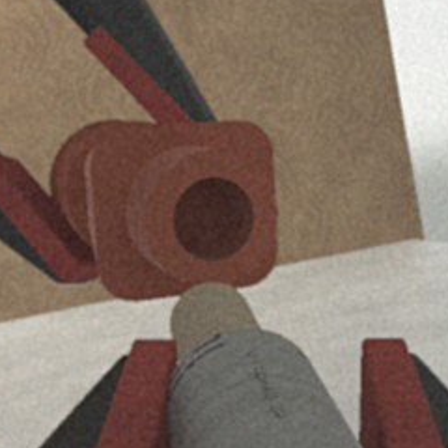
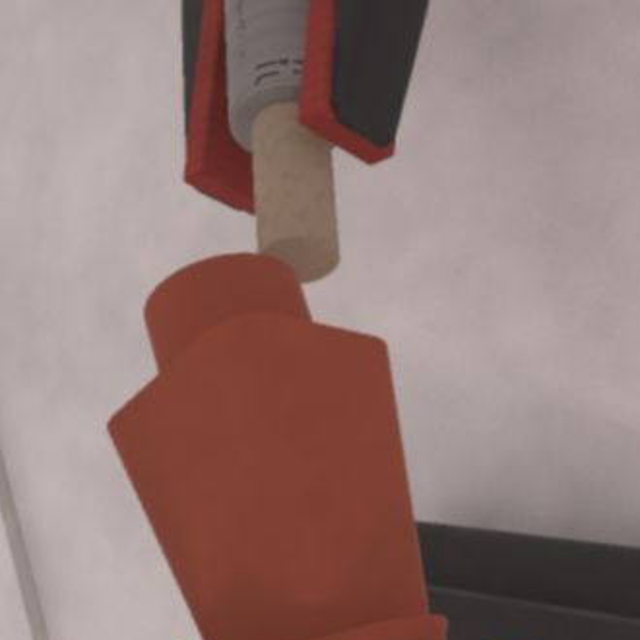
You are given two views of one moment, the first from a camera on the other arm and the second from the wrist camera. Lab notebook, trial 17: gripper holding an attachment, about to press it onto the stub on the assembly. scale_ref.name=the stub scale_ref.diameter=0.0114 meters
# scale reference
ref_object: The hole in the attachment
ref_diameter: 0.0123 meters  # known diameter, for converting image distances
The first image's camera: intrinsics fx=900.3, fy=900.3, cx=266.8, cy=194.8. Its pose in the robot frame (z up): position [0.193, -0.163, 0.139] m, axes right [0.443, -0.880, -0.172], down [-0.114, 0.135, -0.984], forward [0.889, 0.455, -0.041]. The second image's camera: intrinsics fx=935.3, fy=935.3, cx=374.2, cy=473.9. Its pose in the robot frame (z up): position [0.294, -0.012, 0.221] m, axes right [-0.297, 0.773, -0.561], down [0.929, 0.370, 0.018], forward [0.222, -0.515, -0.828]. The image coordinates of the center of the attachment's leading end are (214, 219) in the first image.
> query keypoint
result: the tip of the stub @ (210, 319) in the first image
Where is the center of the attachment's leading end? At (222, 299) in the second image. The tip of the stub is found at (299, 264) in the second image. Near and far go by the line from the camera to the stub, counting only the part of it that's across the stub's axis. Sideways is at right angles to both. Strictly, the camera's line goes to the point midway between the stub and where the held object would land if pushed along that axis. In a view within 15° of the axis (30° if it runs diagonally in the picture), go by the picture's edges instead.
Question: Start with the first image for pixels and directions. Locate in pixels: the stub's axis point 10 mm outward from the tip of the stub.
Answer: (199, 293)
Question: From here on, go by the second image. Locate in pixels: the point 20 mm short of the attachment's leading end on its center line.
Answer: (263, 438)
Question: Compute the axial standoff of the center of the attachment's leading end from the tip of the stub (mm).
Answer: 9
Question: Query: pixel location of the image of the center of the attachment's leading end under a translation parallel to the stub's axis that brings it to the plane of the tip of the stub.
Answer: (220, 240)
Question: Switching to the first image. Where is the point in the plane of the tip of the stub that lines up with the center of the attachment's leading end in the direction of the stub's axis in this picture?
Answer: (224, 237)
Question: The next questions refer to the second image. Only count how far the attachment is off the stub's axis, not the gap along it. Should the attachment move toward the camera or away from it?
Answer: away
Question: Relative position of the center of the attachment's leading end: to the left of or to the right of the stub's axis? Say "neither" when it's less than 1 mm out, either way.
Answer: left
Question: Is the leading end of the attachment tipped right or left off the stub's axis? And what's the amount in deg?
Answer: 13 degrees left
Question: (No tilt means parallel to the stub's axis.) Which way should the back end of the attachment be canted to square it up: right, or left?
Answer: It should be canted left.
